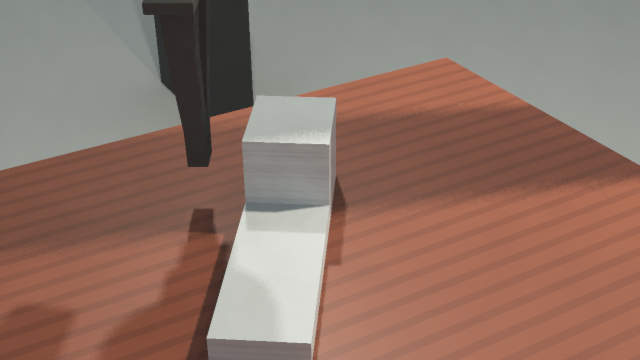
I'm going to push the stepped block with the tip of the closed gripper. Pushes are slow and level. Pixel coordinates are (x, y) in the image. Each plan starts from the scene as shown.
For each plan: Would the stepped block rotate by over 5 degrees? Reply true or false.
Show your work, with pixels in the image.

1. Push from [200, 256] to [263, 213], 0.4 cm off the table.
Center of mass: [286, 195]
Looking along the push, its line passes 1.3 cm left of the center of mass.
The fingertip meets that side 57° from head-on, so it slides along it, and the force ends up near the center of mass.
Answer: false

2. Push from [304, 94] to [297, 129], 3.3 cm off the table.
Center of mass: [286, 195]
Looking along the push, its line passes 0.1 cm left of the center of mass.
That leaves almost no lever to turn it.
Answer: false

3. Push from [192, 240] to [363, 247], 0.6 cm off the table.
Center of mass: [286, 195]
Looking along the push, its line passes 2.7 cm right of the center of mass.
Pushing on the right turns it counterclockwise.
Answer: true
